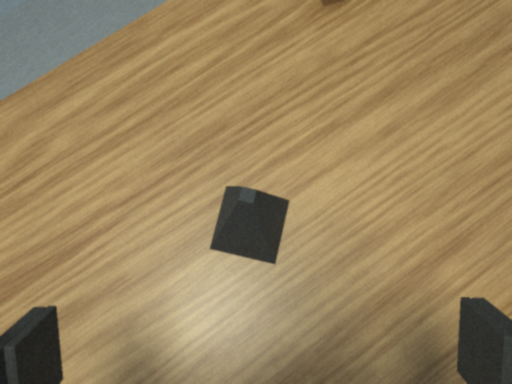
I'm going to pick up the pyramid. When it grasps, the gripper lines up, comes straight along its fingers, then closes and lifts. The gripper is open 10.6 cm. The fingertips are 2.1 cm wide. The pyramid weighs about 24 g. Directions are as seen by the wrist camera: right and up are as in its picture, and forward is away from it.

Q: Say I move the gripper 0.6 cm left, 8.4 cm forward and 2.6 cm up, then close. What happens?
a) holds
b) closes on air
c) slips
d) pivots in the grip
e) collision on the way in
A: a
